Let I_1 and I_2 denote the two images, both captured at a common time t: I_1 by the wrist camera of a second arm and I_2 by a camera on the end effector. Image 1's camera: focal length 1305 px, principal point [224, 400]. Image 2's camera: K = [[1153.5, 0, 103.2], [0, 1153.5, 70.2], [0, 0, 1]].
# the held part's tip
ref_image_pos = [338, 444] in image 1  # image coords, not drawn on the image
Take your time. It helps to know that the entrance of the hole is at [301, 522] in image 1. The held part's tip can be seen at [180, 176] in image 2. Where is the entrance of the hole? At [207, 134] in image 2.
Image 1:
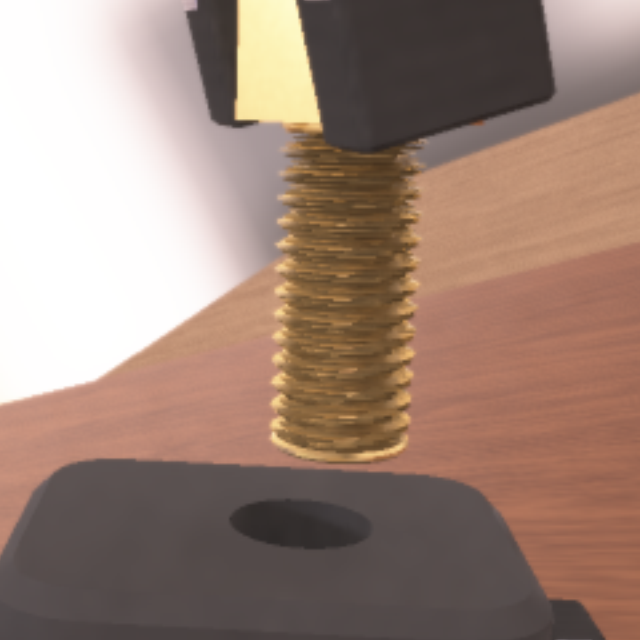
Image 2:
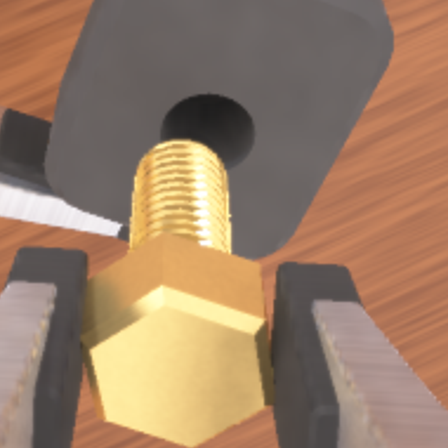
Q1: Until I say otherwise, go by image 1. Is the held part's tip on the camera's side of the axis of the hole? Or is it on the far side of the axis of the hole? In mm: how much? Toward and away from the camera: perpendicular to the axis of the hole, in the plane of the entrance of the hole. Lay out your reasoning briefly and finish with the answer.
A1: Image 1: tip at [338, 444], hole at [301, 522]
Image 2: tip at [180, 176], hole at [207, 134]
Let g be the gap along the axis, d the offset away from image 1's camera, and s the offset to the right in image 1
s ≈ 2.8 mm
In image 1 it looks 6.8 mm out along the axis: 0.94 g + 0.34 d = 6.8
In image 2 it looks -3.6 mm across the axis (right is positive): 0.89 d - 0.46 s = -3.6
Solving: g = 8.2 mm, d = -2.6 mm
Final answer: camera's side, 2.6 mm
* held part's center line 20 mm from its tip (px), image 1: [350, 208]
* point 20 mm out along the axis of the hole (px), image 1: [316, 299]
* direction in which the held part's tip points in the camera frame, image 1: [-0.02, 0.97, 0.26]
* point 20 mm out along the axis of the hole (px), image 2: [209, 223]
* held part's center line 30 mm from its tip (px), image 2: [178, 330]
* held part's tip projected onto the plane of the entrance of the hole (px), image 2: [181, 142]
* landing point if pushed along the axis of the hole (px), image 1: [332, 535]
